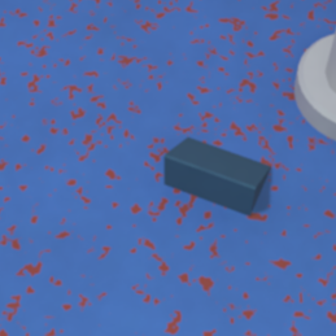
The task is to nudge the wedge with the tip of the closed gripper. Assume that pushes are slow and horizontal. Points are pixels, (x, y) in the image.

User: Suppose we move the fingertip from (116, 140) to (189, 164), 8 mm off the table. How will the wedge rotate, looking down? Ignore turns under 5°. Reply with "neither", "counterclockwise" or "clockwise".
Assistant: neither
